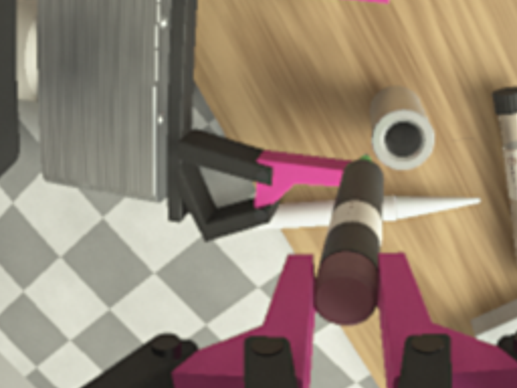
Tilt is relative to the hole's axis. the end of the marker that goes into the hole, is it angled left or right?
right

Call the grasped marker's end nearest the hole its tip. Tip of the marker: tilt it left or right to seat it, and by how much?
Left by 3°

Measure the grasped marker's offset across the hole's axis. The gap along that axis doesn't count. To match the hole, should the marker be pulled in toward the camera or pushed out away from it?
Pulled in

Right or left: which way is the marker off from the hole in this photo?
It's off to the left.
